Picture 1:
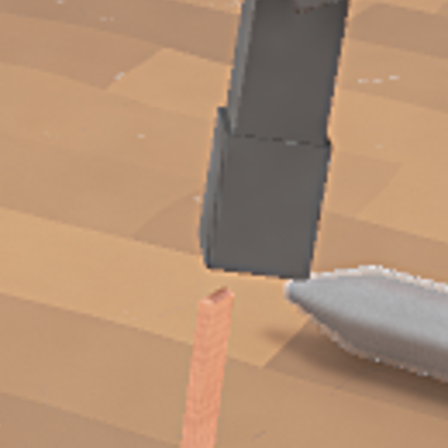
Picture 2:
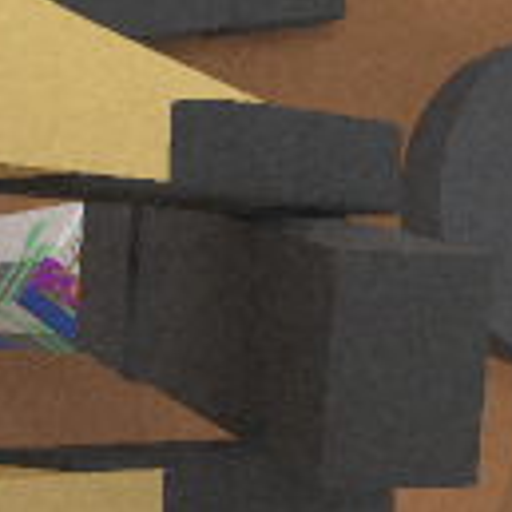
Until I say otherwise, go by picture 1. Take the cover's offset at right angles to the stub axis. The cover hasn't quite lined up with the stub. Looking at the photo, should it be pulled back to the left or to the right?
It should be pulled back to the left.
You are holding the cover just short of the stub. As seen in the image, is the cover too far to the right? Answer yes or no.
Yes
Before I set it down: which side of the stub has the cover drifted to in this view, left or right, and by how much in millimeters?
Right, 3.5 millimeters
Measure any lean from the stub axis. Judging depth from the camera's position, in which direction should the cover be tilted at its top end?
Toward the camera's position
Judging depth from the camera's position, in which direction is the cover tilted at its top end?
Away from the camera's position
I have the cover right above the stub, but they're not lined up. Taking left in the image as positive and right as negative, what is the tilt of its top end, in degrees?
-2°
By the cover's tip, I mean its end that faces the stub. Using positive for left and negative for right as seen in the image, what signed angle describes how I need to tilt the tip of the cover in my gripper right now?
-2°
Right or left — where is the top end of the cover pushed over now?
It is pushed over to the right.
